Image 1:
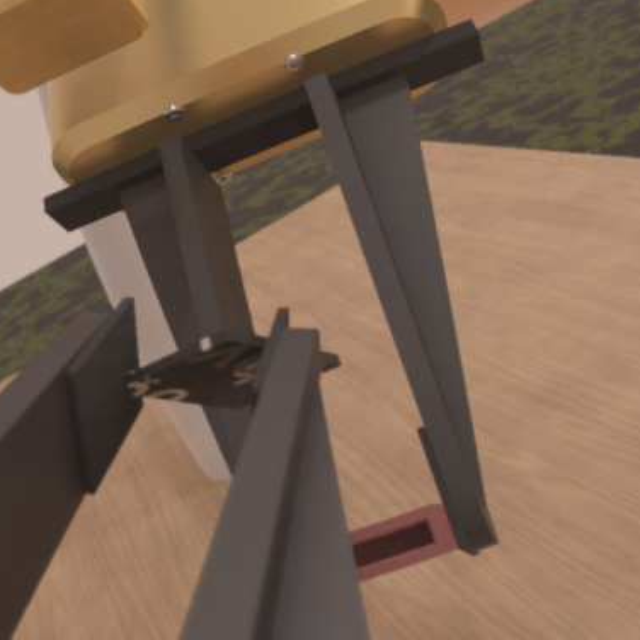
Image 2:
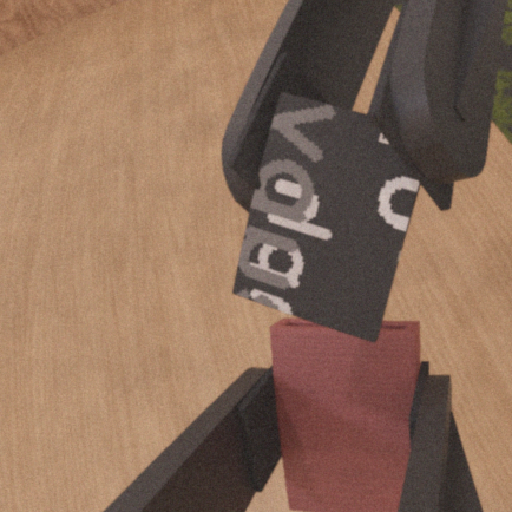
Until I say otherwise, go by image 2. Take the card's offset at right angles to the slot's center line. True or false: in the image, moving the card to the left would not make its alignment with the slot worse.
False
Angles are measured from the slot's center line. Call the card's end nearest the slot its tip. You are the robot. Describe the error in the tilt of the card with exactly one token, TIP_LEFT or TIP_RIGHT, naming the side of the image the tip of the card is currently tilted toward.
TIP_LEFT
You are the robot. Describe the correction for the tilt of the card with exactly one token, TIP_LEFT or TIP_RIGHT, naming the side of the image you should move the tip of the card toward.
TIP_RIGHT
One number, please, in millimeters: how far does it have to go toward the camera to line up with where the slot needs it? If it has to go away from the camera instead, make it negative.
-32.7 mm
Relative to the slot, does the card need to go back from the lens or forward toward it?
Back from the lens, 32.7 mm.
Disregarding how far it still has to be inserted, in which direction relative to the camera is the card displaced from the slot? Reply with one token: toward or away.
toward
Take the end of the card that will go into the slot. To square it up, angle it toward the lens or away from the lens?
Toward the lens
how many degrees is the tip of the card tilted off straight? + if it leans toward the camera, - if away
-7°
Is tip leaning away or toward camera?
away
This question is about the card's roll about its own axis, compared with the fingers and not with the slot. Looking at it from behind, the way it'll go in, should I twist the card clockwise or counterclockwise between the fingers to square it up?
clockwise
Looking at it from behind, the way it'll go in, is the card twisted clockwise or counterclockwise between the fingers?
counterclockwise
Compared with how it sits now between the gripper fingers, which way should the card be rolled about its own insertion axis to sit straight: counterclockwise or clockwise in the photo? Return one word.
clockwise
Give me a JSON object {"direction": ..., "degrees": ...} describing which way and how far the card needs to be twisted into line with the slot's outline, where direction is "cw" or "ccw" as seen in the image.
{"direction": "ccw", "degrees": 2}
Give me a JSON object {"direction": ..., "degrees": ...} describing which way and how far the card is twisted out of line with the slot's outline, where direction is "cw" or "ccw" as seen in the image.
{"direction": "cw", "degrees": 2}
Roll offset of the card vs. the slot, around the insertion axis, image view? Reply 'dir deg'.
cw 2
